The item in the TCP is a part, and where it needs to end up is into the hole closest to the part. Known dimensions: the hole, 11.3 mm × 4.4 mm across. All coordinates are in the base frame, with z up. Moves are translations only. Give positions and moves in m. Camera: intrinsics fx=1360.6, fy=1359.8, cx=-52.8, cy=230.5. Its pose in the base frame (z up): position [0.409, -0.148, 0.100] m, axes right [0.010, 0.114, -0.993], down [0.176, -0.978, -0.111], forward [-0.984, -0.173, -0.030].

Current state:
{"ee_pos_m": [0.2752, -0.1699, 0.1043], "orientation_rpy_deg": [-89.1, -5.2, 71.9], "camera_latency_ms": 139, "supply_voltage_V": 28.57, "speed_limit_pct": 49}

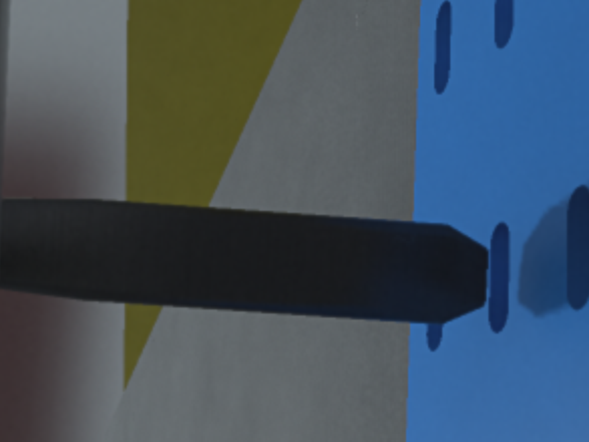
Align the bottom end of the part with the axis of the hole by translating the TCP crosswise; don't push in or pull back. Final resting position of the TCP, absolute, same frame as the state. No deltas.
[0.2725, -0.1702, 0.1043]
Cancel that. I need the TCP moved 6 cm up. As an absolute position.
[0.2752, -0.1699, 0.1643]
